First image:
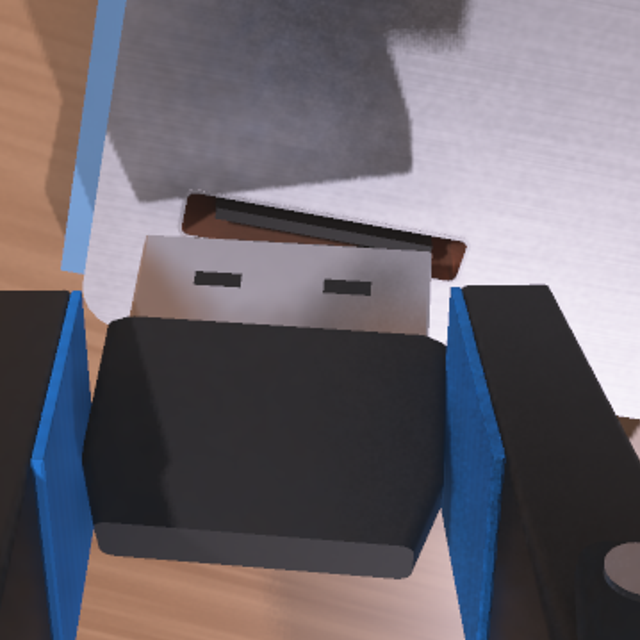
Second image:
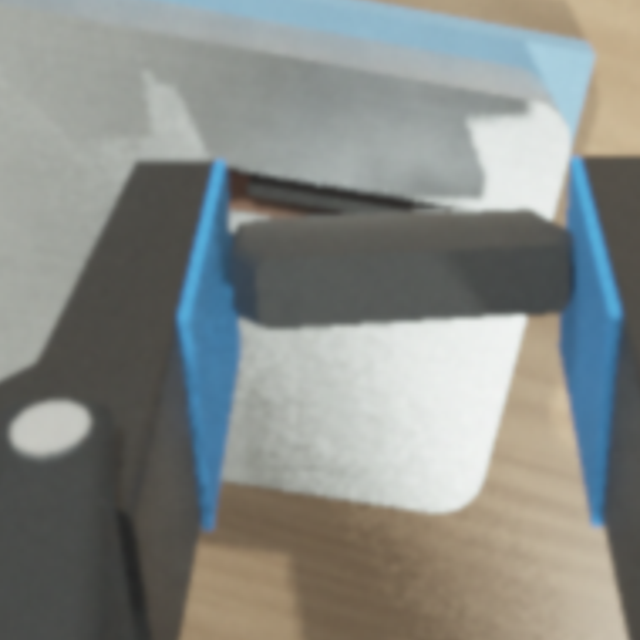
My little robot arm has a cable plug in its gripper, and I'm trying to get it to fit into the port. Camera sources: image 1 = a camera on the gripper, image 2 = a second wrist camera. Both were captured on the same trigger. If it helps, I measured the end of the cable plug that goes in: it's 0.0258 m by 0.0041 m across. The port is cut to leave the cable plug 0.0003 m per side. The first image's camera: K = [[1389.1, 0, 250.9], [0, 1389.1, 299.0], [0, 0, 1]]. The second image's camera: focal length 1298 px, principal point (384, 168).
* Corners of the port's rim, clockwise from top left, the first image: (188, 191), (468, 242), (454, 282), (180, 233)
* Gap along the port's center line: 4.1 mm
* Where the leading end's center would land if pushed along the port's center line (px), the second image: (377, 216)
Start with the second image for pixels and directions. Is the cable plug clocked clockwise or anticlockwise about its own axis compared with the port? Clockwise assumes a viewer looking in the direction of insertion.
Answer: Anticlockwise
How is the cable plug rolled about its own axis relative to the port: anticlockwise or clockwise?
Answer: Anticlockwise
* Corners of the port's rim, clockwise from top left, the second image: (222, 166), (474, 209), (464, 250), (215, 208)
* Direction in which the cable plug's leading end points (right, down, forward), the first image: [0.11, -0.80, 0.59]
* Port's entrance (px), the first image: (324, 237)
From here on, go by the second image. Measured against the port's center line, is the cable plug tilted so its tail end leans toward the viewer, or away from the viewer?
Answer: Toward
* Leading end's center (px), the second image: (378, 232)
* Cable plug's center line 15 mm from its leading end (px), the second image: (394, 256)
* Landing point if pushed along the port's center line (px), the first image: (288, 229)
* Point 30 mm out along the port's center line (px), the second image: (344, 351)
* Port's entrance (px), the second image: (345, 208)
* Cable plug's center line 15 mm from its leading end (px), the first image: (271, 393)
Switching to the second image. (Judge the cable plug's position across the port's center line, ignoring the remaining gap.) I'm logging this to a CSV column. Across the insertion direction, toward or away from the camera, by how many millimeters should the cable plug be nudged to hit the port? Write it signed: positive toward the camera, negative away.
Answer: 0.9
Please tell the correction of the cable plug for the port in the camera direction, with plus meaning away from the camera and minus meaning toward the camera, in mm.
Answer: -0.9 mm
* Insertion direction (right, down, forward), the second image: [-0.02, -0.36, 0.93]
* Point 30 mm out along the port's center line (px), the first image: (328, 463)
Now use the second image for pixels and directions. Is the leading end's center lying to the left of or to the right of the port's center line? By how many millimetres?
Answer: 3.4 mm right
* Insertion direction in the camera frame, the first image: [0.03, -0.61, 0.79]
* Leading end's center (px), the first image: (287, 255)
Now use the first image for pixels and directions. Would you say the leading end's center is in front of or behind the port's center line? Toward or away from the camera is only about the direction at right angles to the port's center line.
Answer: In front
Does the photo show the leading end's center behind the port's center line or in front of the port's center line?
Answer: In front
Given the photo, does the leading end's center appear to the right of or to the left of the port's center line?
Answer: Left
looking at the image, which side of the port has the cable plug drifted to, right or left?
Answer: left
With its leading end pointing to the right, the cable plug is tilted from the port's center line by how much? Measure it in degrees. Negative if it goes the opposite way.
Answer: 5
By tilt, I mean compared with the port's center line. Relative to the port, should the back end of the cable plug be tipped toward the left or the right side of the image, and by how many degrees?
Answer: Toward the right side, 5 degrees
